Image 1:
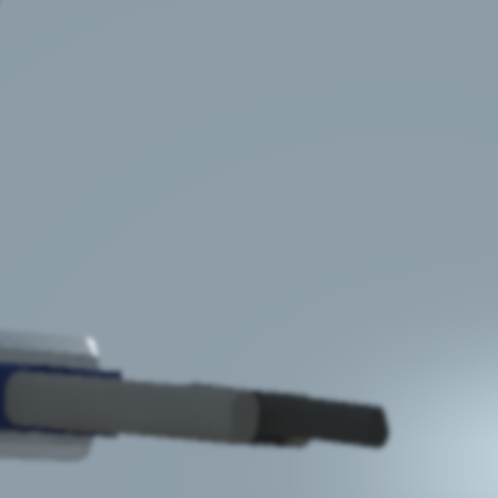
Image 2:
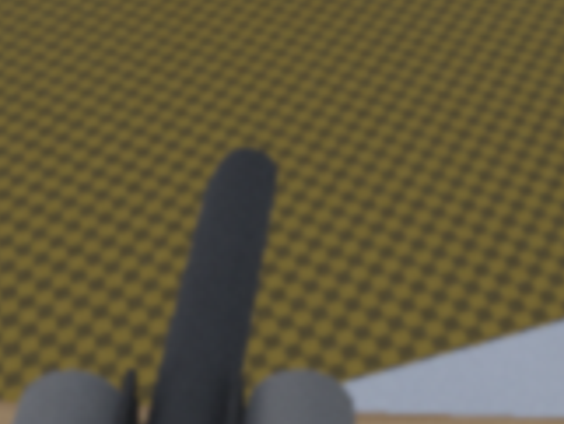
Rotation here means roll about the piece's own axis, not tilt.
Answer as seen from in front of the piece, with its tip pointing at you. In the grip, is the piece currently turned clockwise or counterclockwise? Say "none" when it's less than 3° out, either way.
Counterclockwise

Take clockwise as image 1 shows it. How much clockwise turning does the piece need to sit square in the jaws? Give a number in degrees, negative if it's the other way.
29

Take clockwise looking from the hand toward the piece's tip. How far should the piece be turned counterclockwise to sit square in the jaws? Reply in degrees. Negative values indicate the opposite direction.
29

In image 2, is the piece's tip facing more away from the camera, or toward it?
Away

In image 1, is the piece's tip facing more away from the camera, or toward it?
Toward
